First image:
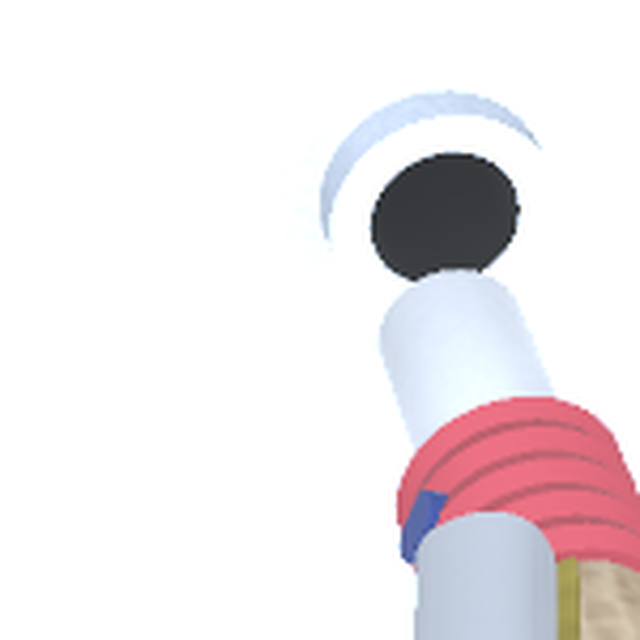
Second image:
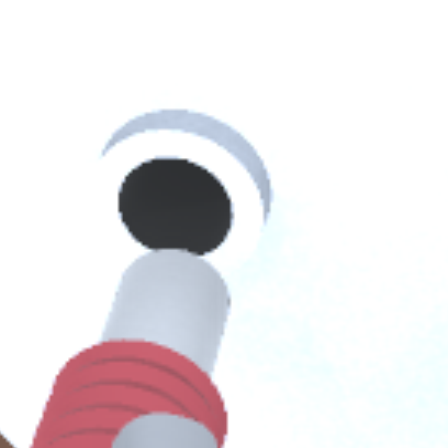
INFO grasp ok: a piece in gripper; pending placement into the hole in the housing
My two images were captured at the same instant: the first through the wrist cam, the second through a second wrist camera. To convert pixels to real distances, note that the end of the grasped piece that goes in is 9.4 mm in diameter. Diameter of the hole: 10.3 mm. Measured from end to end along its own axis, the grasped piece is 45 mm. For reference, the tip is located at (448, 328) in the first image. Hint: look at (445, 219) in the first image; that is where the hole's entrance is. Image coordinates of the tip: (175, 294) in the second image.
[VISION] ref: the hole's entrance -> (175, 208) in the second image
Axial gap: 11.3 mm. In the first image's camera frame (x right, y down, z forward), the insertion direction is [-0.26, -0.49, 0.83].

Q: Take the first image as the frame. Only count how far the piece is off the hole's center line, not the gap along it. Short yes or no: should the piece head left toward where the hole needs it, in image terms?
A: No

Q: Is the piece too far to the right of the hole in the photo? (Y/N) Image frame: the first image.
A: N

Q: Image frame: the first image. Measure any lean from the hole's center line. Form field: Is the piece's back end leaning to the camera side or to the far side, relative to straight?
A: The back end leans 2° to the far side.

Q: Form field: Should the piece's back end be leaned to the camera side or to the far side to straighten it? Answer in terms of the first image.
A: The back end should be leaned 2° to the camera side.

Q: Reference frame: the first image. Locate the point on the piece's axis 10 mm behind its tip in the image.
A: (484, 421)

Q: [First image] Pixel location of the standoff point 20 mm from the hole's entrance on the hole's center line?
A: (520, 381)

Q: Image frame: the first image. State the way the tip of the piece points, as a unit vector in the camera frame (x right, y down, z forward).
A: [-0.25, -0.53, 0.81]

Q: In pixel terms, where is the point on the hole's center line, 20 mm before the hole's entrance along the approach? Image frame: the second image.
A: (121, 340)

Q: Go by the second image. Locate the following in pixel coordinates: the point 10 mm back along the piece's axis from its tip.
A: (153, 363)

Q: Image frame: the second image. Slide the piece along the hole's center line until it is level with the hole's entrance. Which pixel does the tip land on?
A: (202, 222)

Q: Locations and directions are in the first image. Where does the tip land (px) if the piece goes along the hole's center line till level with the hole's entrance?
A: (410, 239)

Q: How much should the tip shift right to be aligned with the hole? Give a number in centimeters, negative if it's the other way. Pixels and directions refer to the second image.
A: -0.3

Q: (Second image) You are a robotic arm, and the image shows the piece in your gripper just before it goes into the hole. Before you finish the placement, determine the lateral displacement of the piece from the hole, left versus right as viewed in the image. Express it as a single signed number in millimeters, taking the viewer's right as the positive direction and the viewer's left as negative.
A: +3 mm
